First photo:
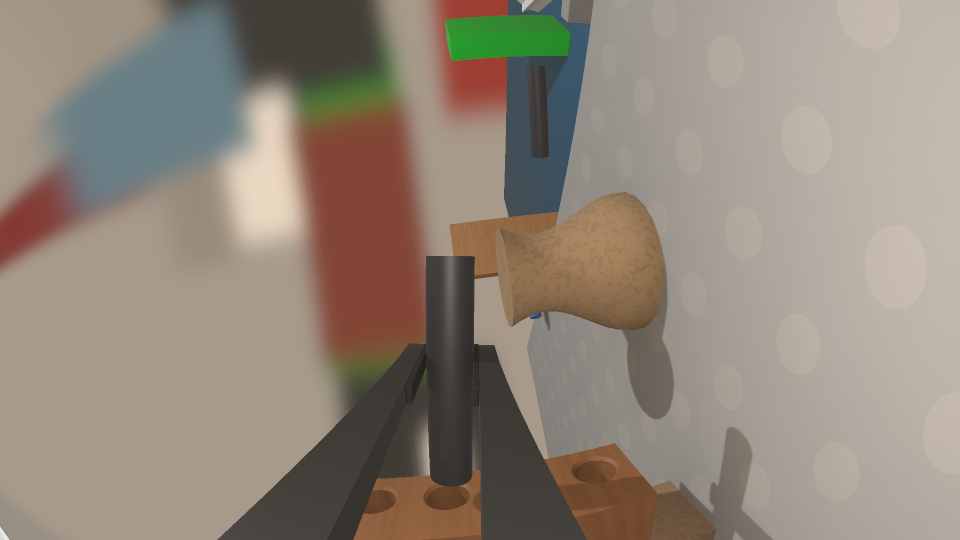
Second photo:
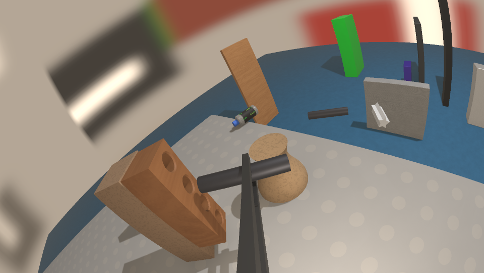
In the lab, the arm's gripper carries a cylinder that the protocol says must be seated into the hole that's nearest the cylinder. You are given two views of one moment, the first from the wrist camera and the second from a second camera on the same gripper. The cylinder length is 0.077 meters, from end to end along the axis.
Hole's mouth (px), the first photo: (447, 494)
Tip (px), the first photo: (451, 474)
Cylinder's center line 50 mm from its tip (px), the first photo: (449, 341)
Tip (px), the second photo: (200, 185)
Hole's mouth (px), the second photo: (188, 184)
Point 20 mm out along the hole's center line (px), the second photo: (207, 177)
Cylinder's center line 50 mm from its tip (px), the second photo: (256, 171)
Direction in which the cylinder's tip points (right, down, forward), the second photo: [-0.96, 0.27, 0.11]
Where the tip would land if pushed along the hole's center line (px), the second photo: (190, 188)
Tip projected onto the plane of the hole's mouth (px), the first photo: (455, 498)

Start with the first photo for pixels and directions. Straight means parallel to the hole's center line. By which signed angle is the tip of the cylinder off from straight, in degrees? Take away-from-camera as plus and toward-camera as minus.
+2°

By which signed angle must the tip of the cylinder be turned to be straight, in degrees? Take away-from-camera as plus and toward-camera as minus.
-2°

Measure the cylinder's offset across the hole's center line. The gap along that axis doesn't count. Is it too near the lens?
Yes

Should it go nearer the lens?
No

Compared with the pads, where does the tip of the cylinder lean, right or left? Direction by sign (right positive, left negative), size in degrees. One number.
0

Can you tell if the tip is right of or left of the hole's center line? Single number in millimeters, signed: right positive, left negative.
2.6

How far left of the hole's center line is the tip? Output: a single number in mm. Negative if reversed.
-2.6

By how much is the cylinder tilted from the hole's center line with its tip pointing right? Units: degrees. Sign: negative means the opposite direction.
-8

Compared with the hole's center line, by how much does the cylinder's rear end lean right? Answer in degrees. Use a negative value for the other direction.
8
